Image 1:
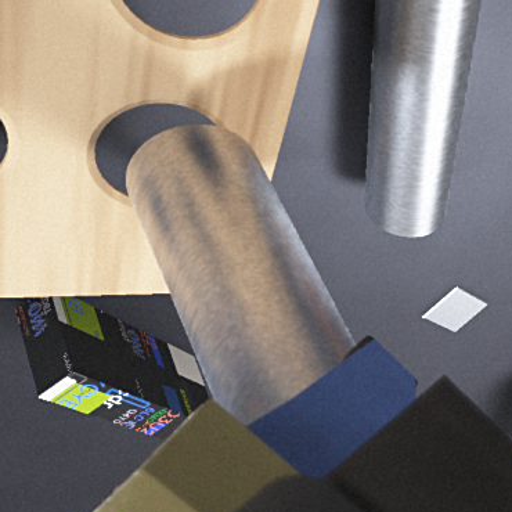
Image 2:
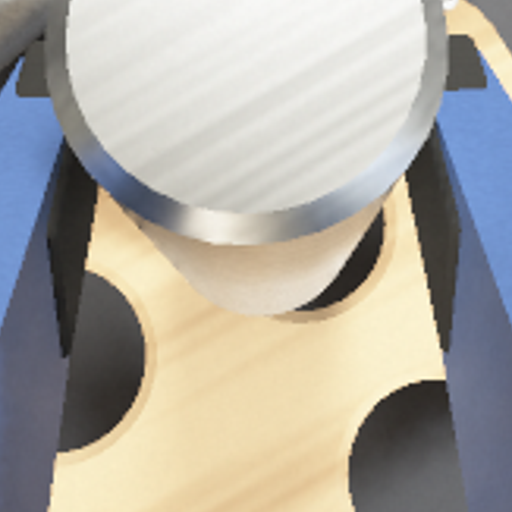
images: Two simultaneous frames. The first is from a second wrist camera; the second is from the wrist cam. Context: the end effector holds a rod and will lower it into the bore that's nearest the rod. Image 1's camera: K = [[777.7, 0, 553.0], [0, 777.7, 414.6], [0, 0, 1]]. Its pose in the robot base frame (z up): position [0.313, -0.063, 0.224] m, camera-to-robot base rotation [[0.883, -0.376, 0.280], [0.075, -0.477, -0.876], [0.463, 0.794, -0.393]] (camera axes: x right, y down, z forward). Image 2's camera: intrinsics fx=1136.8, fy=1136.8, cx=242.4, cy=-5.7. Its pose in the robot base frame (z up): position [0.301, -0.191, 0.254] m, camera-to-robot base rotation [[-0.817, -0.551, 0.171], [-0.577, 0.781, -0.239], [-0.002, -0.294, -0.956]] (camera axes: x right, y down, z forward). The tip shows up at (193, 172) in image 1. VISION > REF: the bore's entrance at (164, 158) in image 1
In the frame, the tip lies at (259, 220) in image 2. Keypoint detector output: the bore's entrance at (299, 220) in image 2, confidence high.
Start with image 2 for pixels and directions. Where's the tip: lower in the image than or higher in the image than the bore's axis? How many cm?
lower, 0.13 cm
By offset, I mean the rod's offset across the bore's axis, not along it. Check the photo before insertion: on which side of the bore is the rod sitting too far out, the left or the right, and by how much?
The left, 7.3 mm
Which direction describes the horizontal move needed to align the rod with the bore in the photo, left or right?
Right
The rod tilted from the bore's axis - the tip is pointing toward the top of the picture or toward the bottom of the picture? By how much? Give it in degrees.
down, 1 degree
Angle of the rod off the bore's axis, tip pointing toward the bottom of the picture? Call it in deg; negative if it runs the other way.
1
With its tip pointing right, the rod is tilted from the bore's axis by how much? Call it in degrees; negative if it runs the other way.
1
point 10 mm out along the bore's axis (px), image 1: (175, 185)
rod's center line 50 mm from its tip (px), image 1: (264, 323)
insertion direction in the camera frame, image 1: [-0.46, -0.79, 0.39]
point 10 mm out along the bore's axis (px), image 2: (301, 214)
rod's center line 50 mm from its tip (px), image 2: (255, 169)
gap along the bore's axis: 1.34 cm
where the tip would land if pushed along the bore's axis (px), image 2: (258, 228)
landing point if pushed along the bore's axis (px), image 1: (178, 137)
